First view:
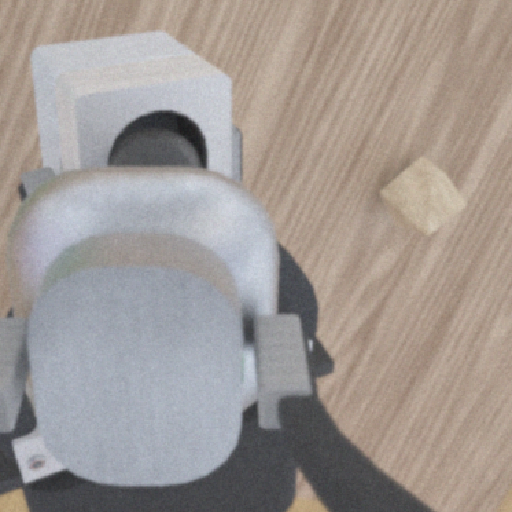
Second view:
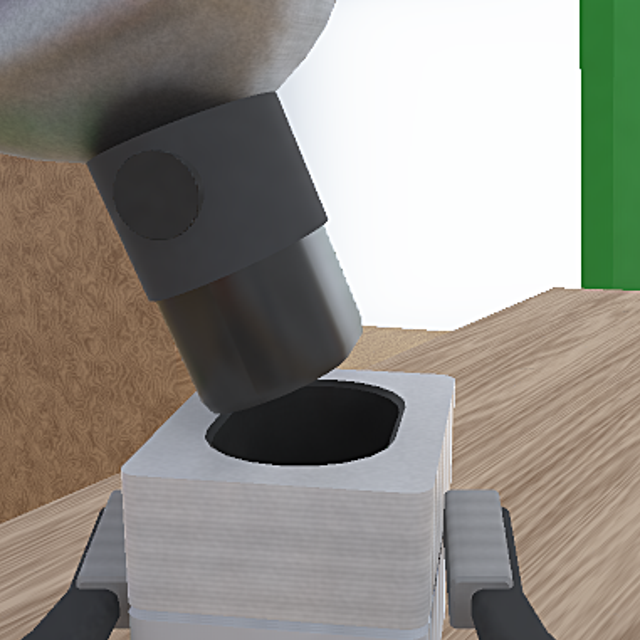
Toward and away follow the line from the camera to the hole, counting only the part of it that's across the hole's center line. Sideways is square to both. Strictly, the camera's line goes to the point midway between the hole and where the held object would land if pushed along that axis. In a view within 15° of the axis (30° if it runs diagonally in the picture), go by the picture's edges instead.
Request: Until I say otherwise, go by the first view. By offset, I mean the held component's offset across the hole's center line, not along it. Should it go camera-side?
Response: No.
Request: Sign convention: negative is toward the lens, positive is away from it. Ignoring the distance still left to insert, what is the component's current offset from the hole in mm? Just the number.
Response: -2.6
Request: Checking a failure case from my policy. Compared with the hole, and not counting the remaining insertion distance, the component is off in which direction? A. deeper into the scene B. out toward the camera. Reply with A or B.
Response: B
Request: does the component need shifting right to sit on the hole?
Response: yes
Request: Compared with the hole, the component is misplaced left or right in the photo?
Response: Left
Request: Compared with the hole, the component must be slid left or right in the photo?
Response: Right
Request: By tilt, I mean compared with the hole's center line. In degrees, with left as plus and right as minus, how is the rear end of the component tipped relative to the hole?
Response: +19°
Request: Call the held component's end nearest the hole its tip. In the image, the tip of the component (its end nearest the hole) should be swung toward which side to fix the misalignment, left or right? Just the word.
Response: left
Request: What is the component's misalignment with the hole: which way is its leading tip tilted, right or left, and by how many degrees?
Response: Right, 19 degrees
